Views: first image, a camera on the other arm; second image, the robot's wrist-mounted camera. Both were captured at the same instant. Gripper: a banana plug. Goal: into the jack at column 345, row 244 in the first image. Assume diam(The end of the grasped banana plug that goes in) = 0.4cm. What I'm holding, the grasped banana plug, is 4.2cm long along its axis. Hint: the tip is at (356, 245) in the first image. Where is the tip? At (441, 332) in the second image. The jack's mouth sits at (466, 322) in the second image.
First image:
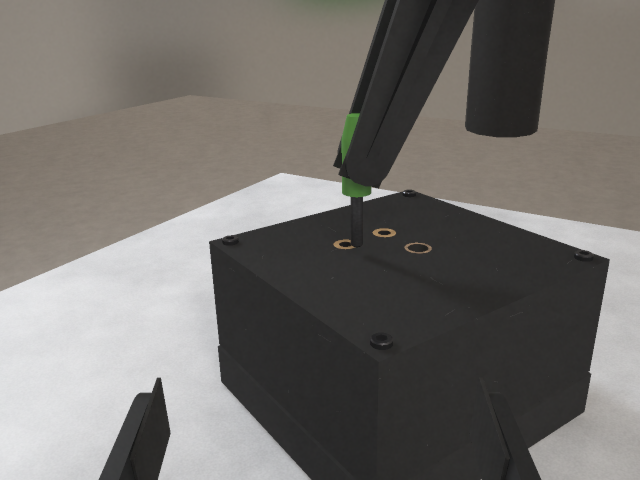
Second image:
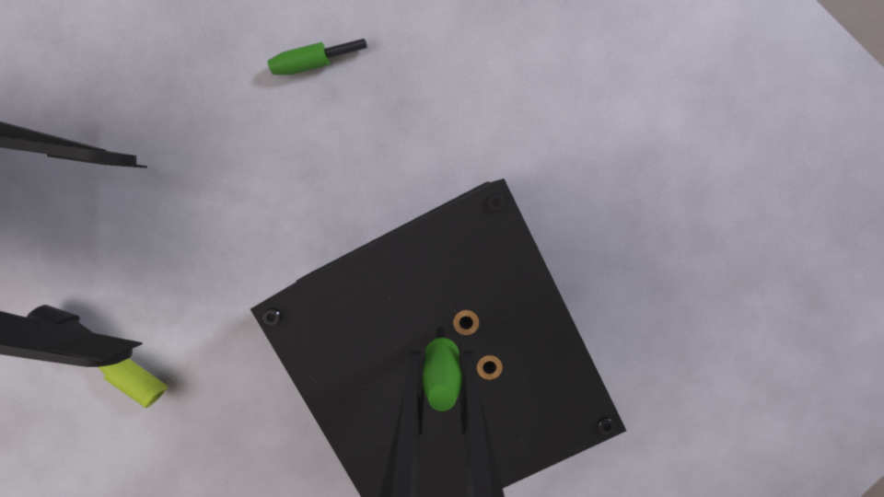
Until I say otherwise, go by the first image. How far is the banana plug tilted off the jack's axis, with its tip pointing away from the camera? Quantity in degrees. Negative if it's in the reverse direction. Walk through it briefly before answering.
Tip at (356, 245)
30 mm back along its center line: (356, 155)
If it were straight, that would be at (357, 155)
The difference has a component of 0.0 px farther from the camera
At about 0.83 px/mm, that's 0.0 / 0.83 = 0.0 mm
Its tail end leans asin(0.0 / 30) = 0° that way
So: 0

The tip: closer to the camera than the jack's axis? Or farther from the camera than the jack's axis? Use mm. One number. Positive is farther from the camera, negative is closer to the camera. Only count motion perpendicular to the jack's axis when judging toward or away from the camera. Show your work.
The first image: tip at (356, 245), jack at (345, 244)
The second image: tip at (441, 332), jack at (466, 322)
Let g be the gap along the axis, d the offset away from the first image's camera, and s the offset to the right in the first image
s ≈ 3.6 mm
In the first image it looks -0.4 mm out along the axis: 0.92 g + 0.39 d = -0.4
In the second image it looks -8.1 mm across the axis (right is positive): 0.93 d - 0.36 s = -8.1
Solving: g = 2.7 mm, d = -7.3 mm
So: -7.3

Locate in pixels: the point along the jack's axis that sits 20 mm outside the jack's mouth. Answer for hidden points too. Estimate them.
(345, 187)

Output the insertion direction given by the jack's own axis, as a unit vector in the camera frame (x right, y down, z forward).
[0.02, 0.92, 0.38]

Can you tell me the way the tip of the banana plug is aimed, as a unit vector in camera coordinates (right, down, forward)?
[0.02, 0.92, 0.38]

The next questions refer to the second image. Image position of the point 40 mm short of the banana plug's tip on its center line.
(442, 393)

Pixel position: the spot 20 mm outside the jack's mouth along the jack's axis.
(470, 345)

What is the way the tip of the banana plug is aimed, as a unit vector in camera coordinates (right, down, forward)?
[0.00, -0.13, 0.99]

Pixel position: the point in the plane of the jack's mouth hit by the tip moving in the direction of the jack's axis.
(441, 329)

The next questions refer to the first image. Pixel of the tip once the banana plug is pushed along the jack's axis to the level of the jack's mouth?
(356, 253)
